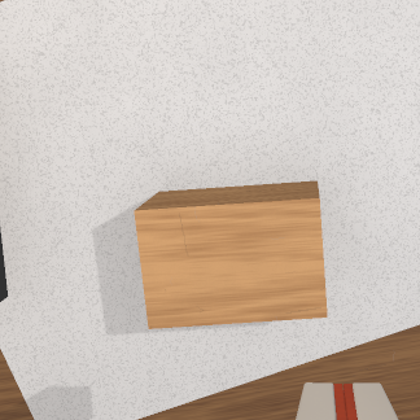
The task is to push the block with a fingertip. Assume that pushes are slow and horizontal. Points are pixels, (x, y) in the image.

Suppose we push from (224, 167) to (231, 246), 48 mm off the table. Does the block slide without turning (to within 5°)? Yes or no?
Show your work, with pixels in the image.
In the image, it goes mostly down.
The center of mass is at (237, 250). Projected to the push's height, it's at (233, 262).
The push's line passes through the center of mass.
Pushing down, through the center of mass, slides it with almost no turn.
Answer: Yes
